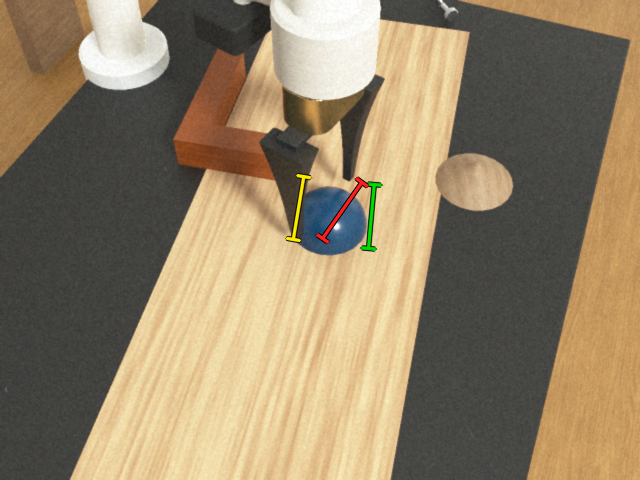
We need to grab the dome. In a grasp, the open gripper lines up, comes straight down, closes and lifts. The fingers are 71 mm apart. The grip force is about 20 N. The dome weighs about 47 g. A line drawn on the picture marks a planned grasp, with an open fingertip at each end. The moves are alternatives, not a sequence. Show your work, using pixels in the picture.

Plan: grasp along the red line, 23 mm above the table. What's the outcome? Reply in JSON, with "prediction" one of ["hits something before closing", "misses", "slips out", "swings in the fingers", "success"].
Open fingertips: (322, 238) and (361, 182)
Way in: clear.
The fingers overlap it by 10 mm from their tips.
They meet a corner or a slope.
That's too steep for friction to hold.
Answer: {"prediction": "slips out"}

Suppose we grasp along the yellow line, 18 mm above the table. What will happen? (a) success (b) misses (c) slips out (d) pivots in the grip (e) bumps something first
Open fingertips: (293, 239) and (303, 176)
Way in: clear.
The fingers overlap it by 8 mm from their tips.
They meet a corner or a slope.
That's too steep for friction to hold.
Answer: c
